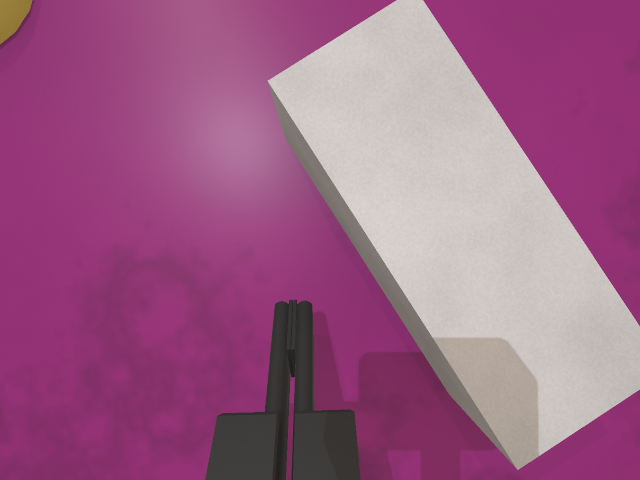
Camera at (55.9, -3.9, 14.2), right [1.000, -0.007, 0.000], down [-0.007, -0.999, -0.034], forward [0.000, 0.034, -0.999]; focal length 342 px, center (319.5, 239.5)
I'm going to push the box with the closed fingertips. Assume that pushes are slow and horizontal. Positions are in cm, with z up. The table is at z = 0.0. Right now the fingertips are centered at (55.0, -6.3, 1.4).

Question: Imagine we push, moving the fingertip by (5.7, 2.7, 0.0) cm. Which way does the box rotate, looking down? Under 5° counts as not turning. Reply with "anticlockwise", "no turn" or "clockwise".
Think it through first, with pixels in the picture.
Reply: The push goes from (294, 315) to (446, 242).
In the picture, it goes mostly right.
The center of mass is at (435, 229). Projected to the push's height, it's at (426, 231).
The push's line passes below the center of mass.
Pushing right, below the center of mass, turns it counterclockwise.
Answer: anticlockwise

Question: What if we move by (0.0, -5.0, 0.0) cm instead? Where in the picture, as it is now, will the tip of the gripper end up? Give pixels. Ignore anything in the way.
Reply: (295, 452)

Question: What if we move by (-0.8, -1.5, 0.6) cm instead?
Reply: (271, 361)

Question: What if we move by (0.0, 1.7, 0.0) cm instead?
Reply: (294, 270)
